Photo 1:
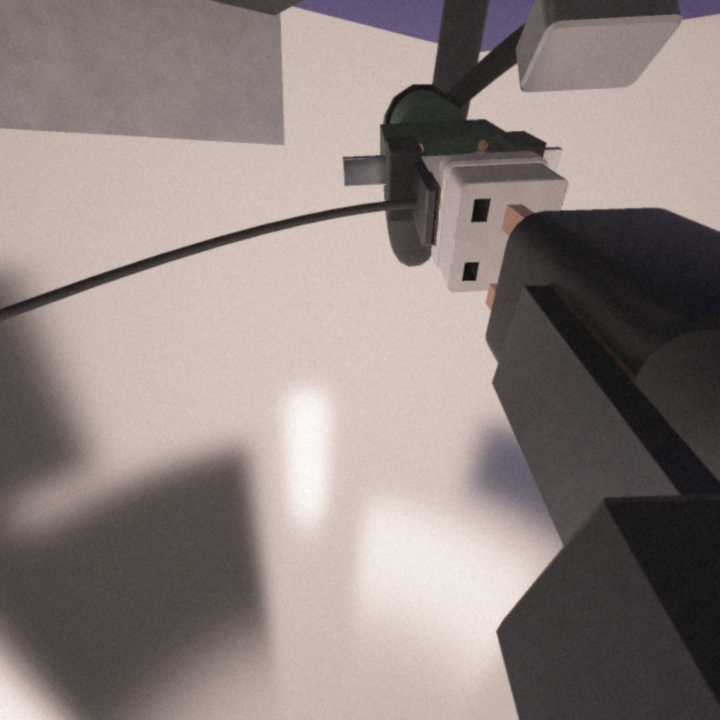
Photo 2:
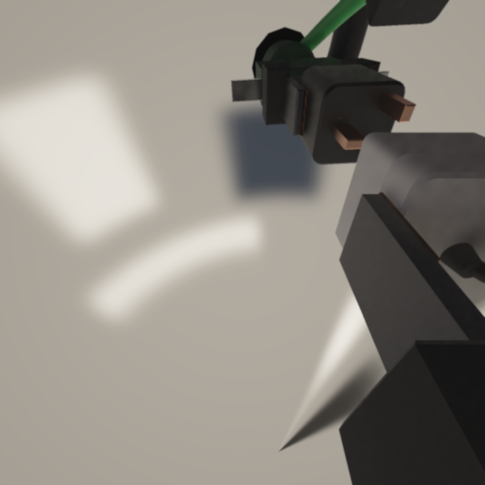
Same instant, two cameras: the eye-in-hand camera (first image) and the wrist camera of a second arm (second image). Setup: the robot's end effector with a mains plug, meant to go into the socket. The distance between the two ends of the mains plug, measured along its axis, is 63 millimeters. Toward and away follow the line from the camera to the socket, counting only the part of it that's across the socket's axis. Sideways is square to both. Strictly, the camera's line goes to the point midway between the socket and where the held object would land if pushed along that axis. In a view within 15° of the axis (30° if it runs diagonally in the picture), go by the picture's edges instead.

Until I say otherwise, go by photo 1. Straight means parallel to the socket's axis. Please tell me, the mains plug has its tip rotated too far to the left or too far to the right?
Too far to the left.
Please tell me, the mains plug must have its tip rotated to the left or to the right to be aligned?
To the right.
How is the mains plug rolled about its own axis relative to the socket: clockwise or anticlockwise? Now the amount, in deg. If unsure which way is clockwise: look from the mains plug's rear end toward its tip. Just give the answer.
clockwise, 2 deg
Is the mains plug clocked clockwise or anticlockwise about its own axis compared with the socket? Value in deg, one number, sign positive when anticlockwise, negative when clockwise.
-2
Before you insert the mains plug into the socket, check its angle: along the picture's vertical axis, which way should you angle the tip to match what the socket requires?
Up
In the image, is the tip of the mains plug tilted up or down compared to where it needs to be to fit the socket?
down
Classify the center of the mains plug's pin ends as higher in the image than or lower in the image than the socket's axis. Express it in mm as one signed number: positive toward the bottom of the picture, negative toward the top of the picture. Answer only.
-7.2
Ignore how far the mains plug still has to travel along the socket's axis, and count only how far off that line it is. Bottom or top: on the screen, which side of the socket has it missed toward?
top
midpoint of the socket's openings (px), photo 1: (502, 241)
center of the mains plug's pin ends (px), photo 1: (535, 255)
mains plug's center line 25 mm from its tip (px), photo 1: (581, 298)
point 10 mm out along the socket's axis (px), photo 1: (511, 254)
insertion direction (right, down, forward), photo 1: [-0.01, -0.65, 0.76]
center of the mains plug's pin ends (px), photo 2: (373, 143)
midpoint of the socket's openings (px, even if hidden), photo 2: (396, 191)
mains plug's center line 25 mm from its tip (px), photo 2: (351, 123)
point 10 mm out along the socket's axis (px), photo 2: (383, 178)
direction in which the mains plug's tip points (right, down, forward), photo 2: [0.05, 0.68, -0.73]
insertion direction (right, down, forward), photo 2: [0.00, 0.65, -0.76]
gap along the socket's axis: 26.7 mm
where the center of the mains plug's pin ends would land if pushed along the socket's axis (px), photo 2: (406, 171)
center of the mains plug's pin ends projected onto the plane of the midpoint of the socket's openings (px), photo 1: (506, 220)
